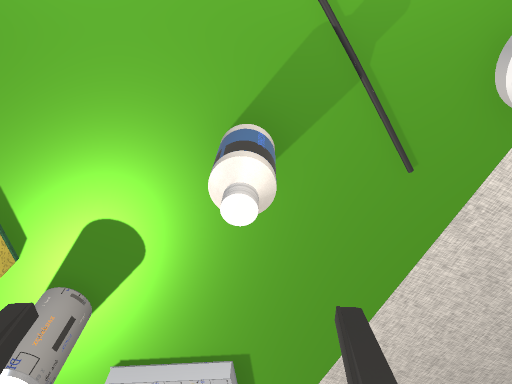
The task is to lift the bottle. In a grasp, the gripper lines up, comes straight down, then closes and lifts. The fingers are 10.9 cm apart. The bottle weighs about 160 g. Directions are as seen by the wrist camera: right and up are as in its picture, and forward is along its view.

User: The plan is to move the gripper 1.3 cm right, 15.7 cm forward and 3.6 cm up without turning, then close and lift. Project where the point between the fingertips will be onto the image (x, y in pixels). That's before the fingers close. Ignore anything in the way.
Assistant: (239, 201)

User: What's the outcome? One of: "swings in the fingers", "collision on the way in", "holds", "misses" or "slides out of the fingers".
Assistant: holds

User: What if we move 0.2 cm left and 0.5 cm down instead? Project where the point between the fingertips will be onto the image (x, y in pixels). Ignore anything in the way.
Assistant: (177, 323)

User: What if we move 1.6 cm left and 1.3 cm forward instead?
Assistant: (149, 300)
